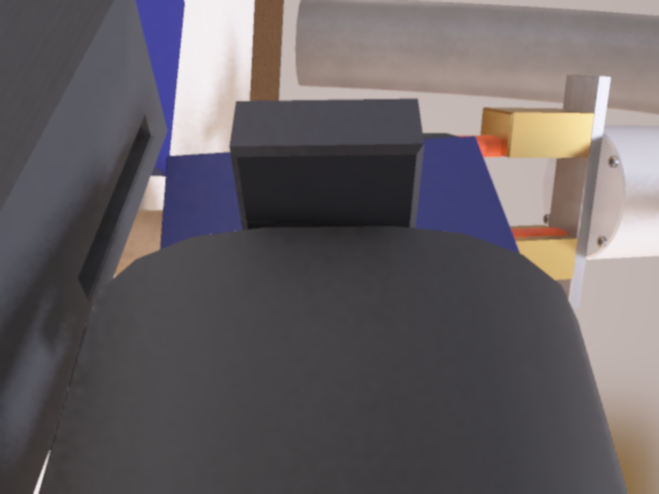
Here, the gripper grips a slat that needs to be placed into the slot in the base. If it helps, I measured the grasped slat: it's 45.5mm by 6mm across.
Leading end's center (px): (163,251)
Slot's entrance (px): (120,198)
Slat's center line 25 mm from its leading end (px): (301,240)
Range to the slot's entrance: 15.0 cm
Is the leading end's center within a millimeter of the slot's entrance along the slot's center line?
No
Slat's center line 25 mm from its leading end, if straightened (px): (301,259)
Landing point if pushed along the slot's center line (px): (87,246)
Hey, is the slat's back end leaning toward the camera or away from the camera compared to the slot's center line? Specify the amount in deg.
9 deg away
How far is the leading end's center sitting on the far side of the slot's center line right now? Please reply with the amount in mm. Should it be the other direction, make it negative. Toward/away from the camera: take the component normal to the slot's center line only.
-15
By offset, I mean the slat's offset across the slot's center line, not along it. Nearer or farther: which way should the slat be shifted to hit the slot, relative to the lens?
Farther
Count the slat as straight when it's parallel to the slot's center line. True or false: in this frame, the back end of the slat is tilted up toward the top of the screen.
True
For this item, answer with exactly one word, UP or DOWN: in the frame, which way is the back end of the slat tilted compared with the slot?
UP
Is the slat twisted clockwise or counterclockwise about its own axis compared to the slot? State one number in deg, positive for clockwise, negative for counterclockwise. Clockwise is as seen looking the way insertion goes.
2
